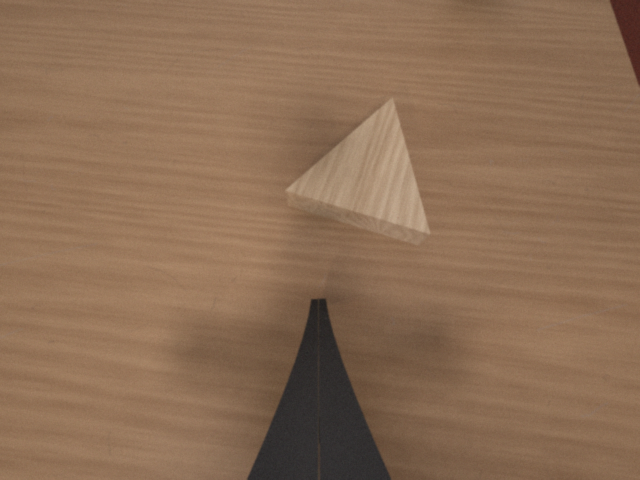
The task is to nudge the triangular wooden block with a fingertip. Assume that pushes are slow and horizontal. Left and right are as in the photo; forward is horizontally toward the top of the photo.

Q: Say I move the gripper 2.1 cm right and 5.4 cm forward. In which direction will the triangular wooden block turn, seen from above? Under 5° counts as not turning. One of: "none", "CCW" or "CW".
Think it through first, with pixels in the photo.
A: The push goes from [318, 306] to [358, 203].
In the photo, it goes mostly up.
The center of mass is at [366, 178].
The push's line passes through the center of mass.
Pushing up, through the center of mass, slides it with almost no turn.
Answer: none
